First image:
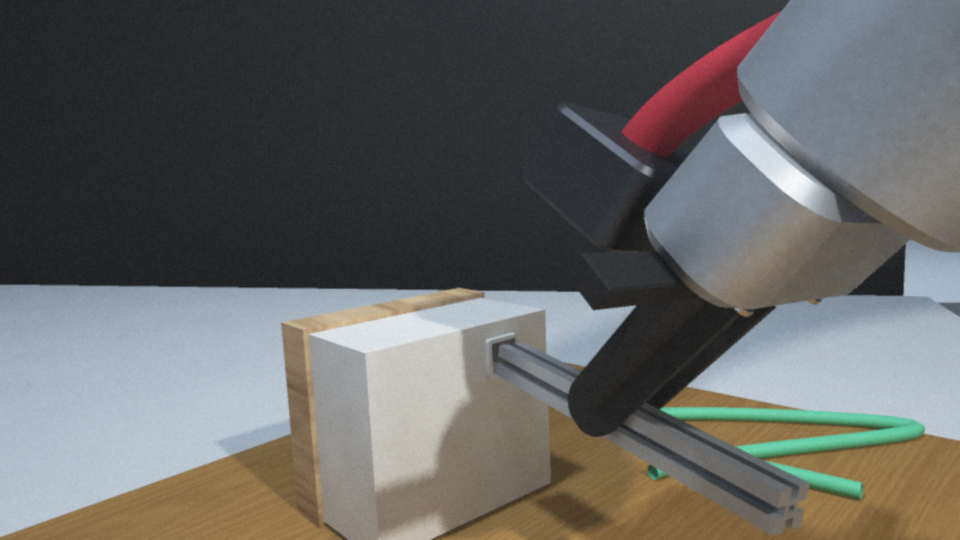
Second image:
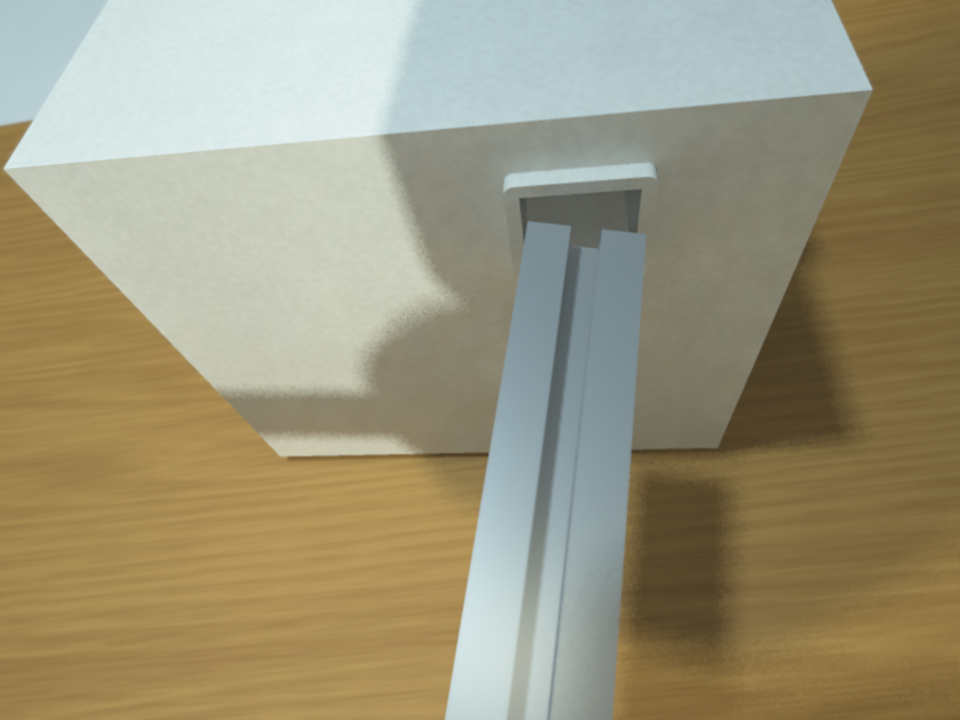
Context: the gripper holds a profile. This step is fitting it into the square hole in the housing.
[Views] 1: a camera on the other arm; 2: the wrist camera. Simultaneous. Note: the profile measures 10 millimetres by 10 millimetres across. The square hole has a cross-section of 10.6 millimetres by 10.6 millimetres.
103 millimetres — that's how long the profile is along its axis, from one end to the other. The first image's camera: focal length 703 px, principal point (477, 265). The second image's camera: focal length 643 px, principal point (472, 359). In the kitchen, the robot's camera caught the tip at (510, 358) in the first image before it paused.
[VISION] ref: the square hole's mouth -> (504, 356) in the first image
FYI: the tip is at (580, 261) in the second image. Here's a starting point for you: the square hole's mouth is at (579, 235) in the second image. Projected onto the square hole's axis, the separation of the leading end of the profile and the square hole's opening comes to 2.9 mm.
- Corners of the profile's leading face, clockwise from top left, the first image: (499, 344), (524, 342), (520, 371), (496, 374)
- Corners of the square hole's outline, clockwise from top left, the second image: (518, 198), (642, 189), (633, 268), (527, 275)
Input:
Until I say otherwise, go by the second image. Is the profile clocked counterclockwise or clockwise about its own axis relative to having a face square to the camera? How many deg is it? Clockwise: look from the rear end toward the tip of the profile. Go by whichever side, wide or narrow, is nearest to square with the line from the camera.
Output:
2° clockwise
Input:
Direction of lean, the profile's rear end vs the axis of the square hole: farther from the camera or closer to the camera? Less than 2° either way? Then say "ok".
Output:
Farther
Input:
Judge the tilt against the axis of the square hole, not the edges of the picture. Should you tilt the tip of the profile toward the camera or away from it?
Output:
away
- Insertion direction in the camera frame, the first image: [-0.65, -0.08, 0.76]
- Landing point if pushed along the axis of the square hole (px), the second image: (578, 237)
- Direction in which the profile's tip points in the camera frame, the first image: [-0.53, -0.20, 0.82]
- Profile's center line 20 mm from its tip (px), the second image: (555, 471)
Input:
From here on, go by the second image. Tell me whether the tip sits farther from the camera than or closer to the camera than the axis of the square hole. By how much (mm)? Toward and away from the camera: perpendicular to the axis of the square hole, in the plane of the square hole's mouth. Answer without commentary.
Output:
0.2 mm farther
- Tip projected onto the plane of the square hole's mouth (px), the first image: (504, 356)
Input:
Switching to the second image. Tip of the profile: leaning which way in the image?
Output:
Right
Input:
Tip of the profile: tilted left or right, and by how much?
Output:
Right by 9°
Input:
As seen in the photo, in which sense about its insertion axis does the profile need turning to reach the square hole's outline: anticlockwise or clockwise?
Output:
anticlockwise
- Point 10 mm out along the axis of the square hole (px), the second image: (585, 322)
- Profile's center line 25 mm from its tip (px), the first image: (557, 383)
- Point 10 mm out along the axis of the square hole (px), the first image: (525, 361)
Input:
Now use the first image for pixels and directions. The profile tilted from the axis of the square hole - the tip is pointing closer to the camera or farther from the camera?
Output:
Farther
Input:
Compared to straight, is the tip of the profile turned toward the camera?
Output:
No
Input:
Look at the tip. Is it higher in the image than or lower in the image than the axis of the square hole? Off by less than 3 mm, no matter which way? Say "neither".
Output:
neither
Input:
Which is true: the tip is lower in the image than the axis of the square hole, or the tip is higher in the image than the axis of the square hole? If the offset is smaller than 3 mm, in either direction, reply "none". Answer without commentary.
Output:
none
